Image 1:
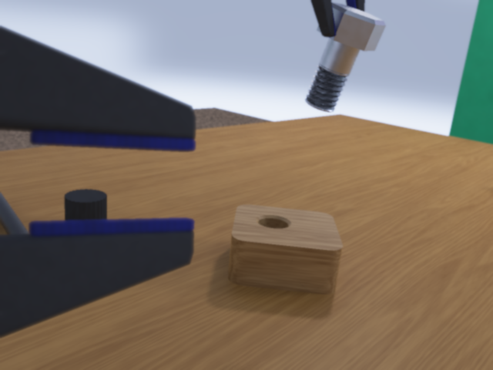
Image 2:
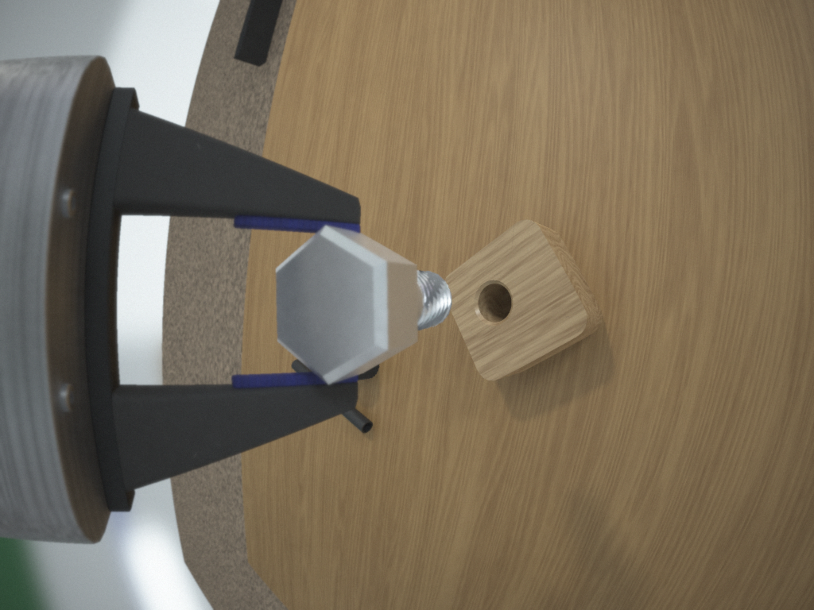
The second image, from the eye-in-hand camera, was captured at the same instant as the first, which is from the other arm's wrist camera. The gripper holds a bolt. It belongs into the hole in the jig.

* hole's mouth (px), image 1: [273, 221]
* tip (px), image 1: [319, 105]
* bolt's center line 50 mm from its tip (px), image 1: [351, 25]
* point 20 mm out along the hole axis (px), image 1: [276, 194]
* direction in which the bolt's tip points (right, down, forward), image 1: [-0.30, 0.84, 0.45]
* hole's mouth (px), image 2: [492, 302]
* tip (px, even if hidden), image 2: [426, 299]
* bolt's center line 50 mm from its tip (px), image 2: [341, 304]
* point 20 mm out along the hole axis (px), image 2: [472, 302]
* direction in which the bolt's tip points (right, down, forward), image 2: [0.45, -0.03, 0.89]
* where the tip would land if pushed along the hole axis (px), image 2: [528, 301]
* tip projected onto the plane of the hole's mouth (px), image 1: [302, 230]
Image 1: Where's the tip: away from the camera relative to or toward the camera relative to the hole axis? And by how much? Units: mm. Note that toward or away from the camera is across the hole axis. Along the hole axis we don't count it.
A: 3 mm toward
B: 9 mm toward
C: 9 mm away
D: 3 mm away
B
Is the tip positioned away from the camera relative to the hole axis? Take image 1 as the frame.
no
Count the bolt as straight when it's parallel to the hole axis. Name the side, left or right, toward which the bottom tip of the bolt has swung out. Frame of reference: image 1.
left
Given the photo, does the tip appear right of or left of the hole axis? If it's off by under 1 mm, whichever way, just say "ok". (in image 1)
right
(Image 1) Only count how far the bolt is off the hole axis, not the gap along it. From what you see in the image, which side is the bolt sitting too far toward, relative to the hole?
The right
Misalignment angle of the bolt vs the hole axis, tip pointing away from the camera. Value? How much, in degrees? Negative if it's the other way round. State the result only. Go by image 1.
9
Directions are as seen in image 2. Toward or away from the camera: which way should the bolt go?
Away from the camera
